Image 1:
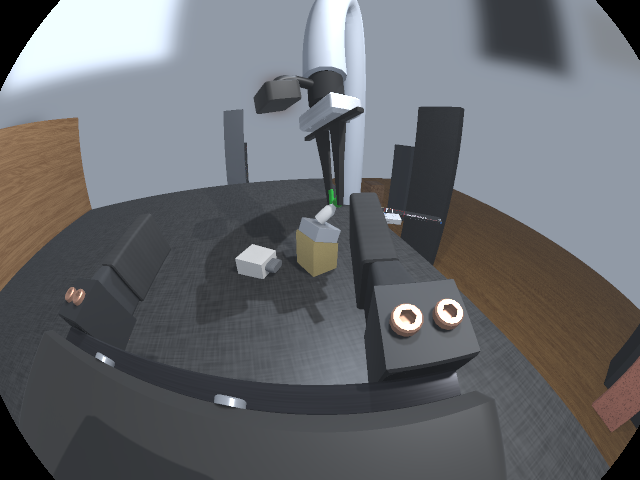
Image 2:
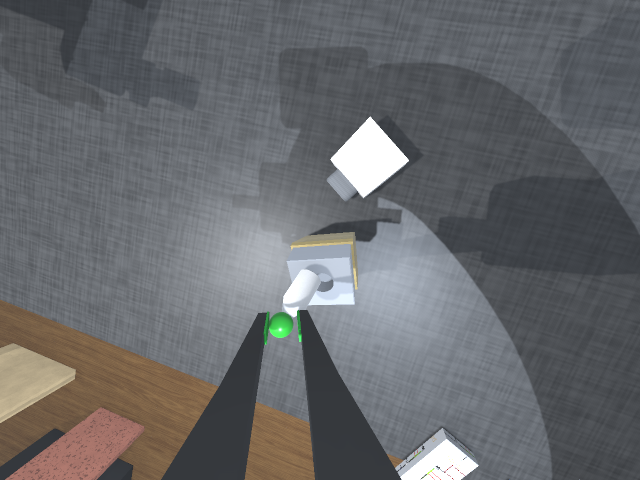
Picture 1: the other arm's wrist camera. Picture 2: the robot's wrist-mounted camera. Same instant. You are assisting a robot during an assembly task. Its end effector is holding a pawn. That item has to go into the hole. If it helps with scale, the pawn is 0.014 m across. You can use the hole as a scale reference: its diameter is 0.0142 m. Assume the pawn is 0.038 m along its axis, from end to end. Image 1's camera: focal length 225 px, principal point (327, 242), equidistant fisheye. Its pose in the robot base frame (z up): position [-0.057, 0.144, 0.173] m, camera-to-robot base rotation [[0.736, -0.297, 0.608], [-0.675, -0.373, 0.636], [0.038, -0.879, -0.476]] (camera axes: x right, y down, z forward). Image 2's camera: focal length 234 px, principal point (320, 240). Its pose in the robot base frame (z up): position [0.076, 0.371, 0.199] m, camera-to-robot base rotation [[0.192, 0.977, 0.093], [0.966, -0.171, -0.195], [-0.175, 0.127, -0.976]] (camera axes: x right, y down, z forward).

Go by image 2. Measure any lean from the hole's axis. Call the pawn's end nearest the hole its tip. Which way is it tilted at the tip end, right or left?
right
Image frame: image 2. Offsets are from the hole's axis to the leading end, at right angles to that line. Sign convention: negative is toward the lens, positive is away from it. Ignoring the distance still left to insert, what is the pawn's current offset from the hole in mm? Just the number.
-6.0
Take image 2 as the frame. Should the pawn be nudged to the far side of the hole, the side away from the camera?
Yes
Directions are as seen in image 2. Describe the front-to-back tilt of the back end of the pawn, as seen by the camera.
Leaning away from the camera
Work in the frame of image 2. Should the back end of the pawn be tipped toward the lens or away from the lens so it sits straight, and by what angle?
Toward the lens, 25°
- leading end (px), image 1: (319, 220)
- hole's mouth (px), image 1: (320, 223)
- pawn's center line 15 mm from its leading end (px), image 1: (327, 212)
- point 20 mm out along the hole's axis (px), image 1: (325, 208)
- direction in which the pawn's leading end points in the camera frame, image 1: [-0.70, 0.64, 0.31]
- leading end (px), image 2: (310, 276)
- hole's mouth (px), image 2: (322, 282)
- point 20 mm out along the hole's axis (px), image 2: (317, 305)
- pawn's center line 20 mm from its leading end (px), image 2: (293, 304)
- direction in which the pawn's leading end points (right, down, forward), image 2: [0.45, -0.68, 0.58]
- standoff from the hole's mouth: 4.8 mm
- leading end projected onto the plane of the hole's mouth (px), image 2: (312, 272)
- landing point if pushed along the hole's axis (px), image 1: (317, 224)
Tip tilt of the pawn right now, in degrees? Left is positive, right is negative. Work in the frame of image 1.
+28°
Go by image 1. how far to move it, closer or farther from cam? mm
farther, 9.2 mm
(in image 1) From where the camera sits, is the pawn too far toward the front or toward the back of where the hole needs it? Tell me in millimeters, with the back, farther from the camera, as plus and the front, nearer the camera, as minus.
-9.2 mm
